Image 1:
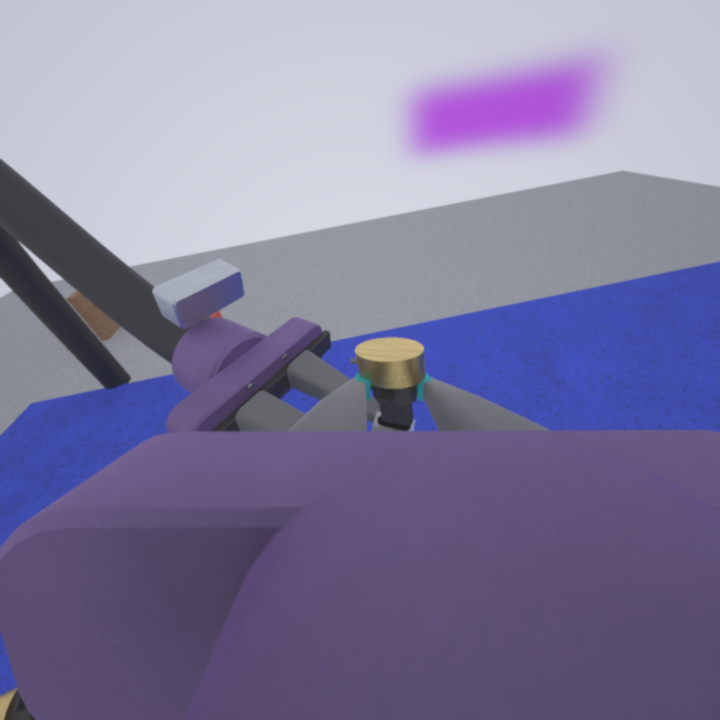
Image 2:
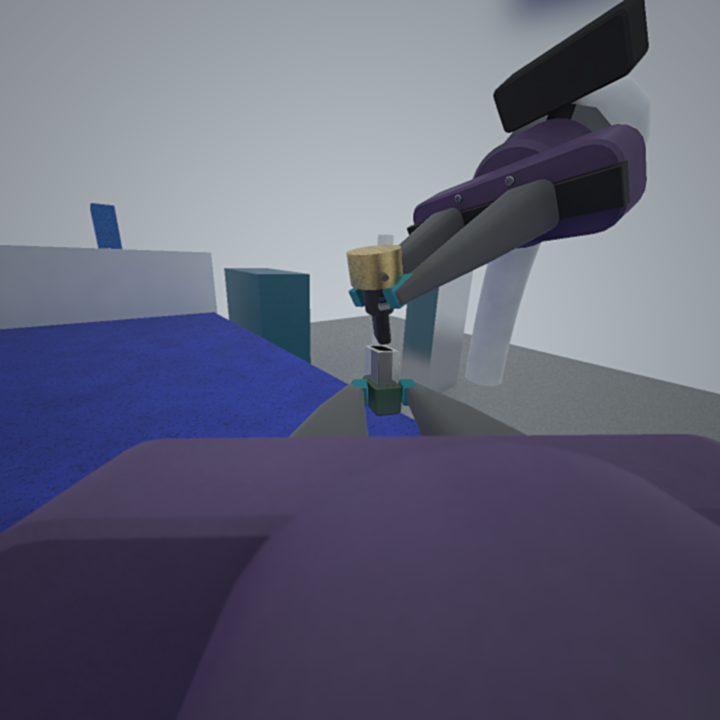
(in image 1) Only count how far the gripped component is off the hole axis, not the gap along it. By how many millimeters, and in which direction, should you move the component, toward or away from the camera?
1.3 mm away from the camera
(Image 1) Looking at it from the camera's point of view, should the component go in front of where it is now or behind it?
behind
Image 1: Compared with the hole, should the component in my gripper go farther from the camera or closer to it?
It should go farther from the camera.
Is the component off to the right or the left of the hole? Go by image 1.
It's off to the right.
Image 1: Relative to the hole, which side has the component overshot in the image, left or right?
Right
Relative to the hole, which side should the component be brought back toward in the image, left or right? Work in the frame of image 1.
Left
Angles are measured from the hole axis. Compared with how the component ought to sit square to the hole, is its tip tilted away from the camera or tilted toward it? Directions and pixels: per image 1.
Toward it
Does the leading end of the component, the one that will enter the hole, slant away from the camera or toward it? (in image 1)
toward
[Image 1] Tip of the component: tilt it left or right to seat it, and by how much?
Left by 11°
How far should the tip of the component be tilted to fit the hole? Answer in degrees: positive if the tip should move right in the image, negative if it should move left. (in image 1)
-11°
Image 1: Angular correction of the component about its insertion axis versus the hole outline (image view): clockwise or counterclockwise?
counterclockwise
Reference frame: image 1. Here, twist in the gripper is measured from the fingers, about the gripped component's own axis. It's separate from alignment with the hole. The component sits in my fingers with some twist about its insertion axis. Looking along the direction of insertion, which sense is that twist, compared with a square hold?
Clockwise
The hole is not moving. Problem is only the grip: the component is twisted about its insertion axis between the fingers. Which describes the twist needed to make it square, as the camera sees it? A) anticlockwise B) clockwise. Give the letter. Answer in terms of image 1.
A
